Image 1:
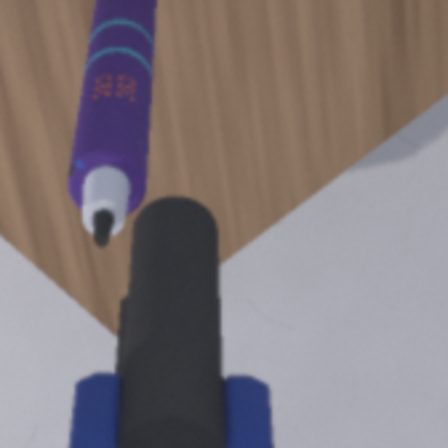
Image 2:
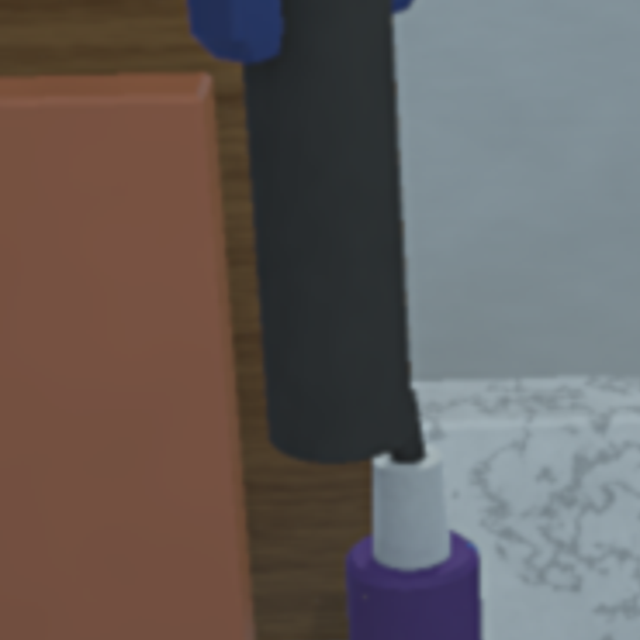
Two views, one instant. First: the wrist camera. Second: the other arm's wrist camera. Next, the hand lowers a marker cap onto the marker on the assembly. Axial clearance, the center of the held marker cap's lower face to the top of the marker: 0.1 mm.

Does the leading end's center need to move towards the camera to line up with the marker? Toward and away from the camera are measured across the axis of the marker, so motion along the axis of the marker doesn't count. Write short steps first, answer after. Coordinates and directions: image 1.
Image 1: leading end at (175, 232), marker at (101, 241)
Image 2: leading end at (341, 435), marker at (404, 392)
Let g be the gap along the axis, d the offset away from image 1's camera, and s the offset to the right in image 1
s ≈ 9.2 mm
In image 1 it looks -2.2 mm out along the axis: 0.52 g + 0.85 d - 0.05 s = -2.2
In image 2 it looks -3.1 mm out along the axis: 0.92 g + 0.27 d - 0.28 s = -3.1
Solving: g = 0.0 mm, d = -2.1 mm
Answer: No
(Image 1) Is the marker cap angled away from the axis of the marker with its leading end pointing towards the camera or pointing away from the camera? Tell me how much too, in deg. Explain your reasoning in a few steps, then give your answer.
If it were straight, the marker cap would be seen about 31° from end-on
It's seen about 31° from end-on
Its rear end leans 31 - 31 = 0°
Answer: 0°
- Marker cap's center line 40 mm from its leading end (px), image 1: (171, 436)
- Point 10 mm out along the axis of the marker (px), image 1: (96, 284)
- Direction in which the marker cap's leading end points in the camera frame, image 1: [0.00, -0.60, 0.80]
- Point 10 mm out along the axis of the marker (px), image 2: (398, 273)
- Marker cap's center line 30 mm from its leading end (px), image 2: (318, 54)
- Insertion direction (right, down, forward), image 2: [0.00, 0.93, 0.37]
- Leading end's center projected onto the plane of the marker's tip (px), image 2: (341, 437)
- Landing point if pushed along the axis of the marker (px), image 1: (175, 231)
